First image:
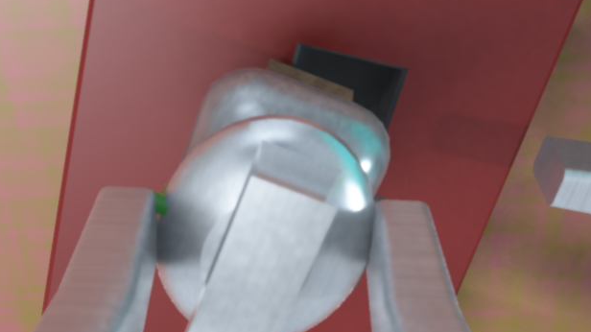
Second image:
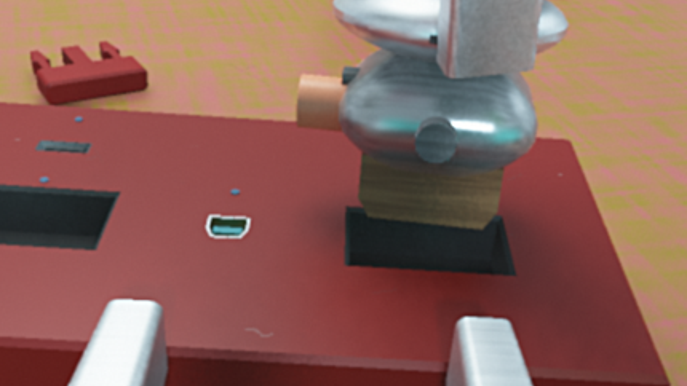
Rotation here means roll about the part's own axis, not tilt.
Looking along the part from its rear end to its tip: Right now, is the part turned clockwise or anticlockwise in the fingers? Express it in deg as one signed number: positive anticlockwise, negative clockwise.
-17
